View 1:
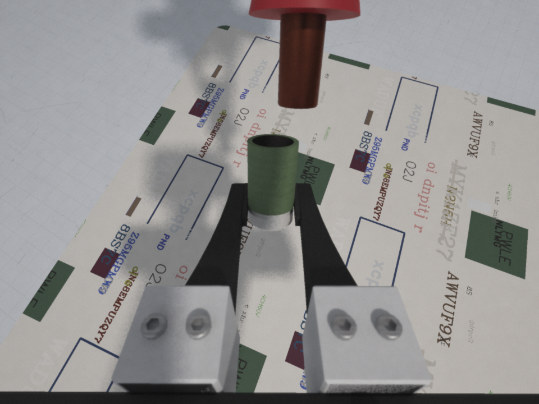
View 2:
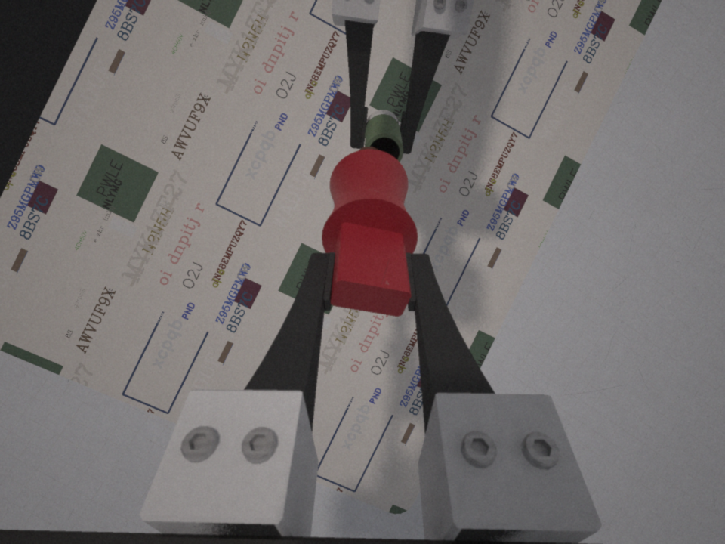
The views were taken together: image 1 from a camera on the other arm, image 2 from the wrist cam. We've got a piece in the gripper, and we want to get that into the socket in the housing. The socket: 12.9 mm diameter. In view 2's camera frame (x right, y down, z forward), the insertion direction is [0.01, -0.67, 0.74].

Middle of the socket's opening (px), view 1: [273, 140]
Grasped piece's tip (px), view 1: [297, 105]
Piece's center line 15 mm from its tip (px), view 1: [301, 44]
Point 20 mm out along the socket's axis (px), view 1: [275, 68]
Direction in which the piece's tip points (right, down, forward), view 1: [-0.02, 0.87, 0.49]
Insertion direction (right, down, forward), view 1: [-0.03, 0.87, 0.49]
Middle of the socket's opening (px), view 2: [384, 152]
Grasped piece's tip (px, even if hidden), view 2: [368, 160]
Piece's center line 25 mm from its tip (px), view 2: [368, 193]
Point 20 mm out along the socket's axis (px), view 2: [385, 175]
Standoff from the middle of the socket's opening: 10.7 mm
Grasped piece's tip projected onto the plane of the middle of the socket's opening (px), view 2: [368, 148]
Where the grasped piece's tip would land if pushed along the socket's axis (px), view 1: [294, 142]
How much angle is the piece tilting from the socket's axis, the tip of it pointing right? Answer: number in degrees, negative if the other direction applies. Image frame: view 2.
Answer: 0
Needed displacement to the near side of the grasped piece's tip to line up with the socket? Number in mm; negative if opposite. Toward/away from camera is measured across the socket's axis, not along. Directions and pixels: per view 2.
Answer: -2.1
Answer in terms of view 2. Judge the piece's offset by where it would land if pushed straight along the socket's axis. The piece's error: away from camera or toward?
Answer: Toward the camera.
